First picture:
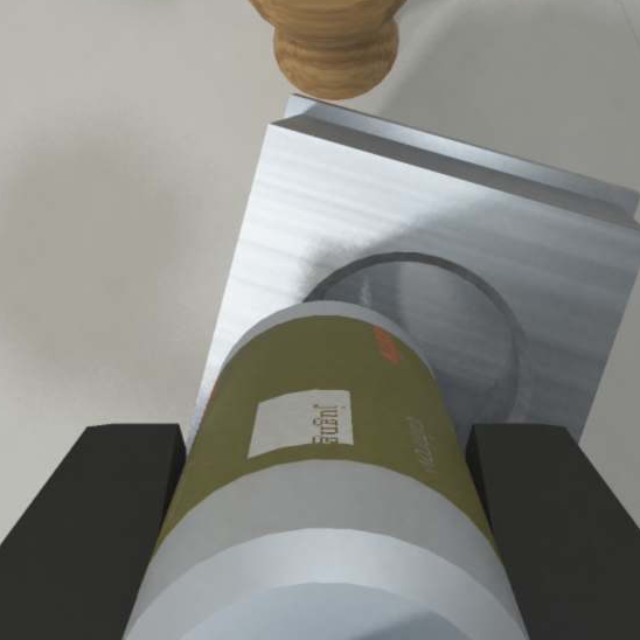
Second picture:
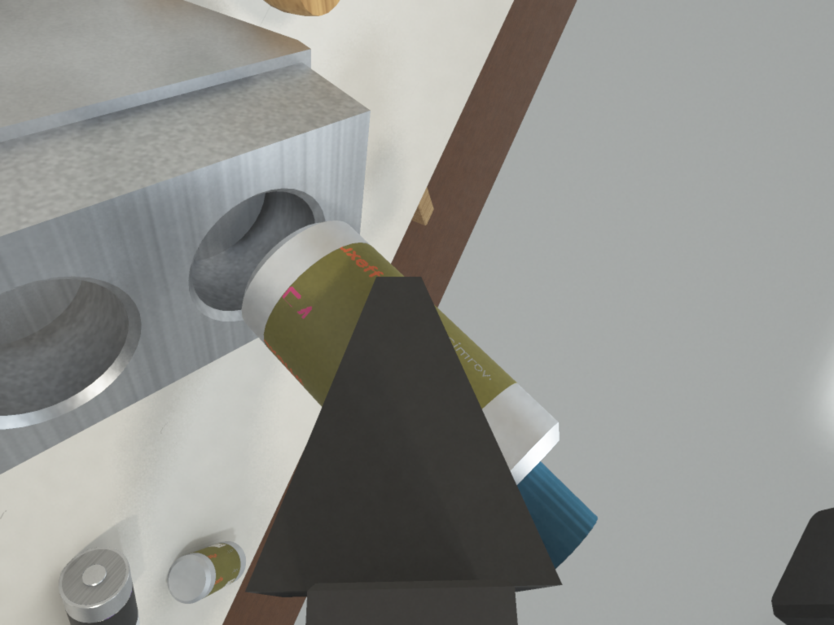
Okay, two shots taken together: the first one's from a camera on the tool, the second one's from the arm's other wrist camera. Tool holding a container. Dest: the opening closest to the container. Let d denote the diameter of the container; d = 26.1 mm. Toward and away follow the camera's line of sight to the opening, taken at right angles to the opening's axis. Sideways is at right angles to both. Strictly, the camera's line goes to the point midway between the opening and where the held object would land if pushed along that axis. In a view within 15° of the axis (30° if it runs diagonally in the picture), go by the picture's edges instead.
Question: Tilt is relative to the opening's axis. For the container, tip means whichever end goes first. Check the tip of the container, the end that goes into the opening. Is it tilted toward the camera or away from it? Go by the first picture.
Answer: Away from it

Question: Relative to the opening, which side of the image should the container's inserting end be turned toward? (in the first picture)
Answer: Right

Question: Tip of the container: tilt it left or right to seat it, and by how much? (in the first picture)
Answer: Right by 8°
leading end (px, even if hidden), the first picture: (325, 405)
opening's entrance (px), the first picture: (404, 374)
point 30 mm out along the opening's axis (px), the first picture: (383, 480)
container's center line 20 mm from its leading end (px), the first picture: (325, 483)
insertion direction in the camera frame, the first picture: [0.16, -0.14, 0.98]
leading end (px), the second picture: (294, 270)
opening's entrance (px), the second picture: (262, 258)
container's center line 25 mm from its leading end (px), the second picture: (385, 362)
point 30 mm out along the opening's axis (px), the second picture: (354, 348)
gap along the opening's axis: 13.5 mm
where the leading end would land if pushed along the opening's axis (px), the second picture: (253, 230)
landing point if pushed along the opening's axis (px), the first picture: (342, 366)
